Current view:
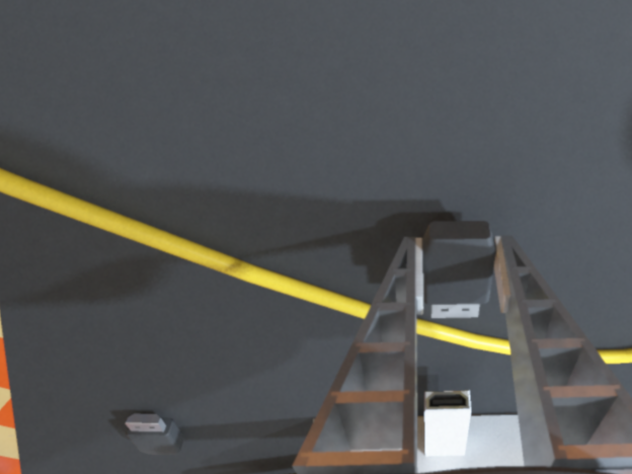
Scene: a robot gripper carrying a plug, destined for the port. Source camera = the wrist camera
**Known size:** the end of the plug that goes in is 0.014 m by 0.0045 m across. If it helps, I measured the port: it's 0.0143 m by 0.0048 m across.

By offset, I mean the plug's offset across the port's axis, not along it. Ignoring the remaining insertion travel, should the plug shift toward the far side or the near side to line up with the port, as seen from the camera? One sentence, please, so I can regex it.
It should shift toward the near side.

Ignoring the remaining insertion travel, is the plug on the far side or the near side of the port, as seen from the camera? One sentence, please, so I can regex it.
It is on the far side.
